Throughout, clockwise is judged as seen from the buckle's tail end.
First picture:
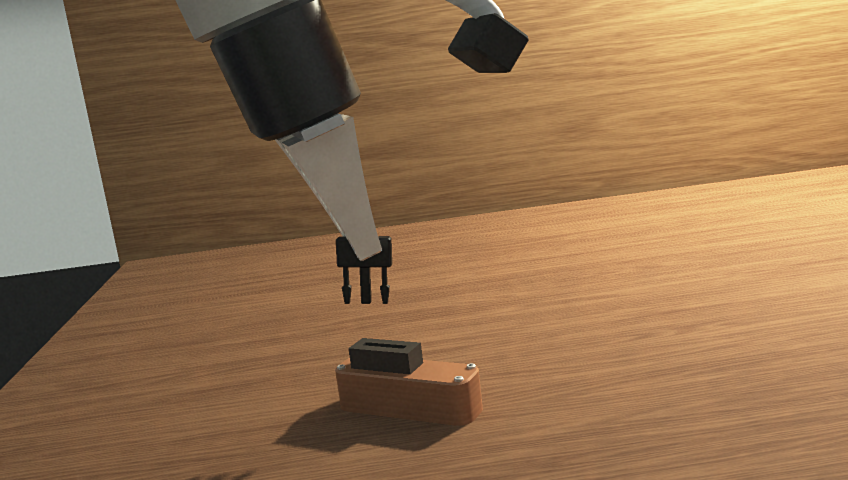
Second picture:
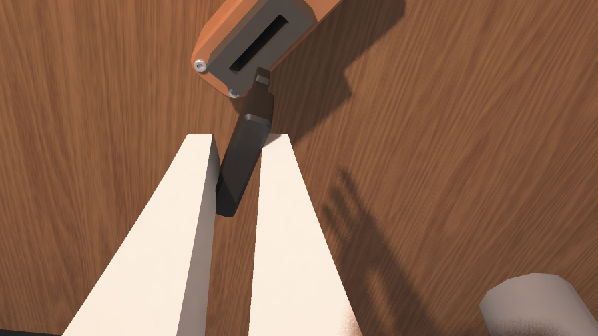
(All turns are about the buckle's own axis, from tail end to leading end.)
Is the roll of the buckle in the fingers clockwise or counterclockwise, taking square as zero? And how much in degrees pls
Clockwise, 22°
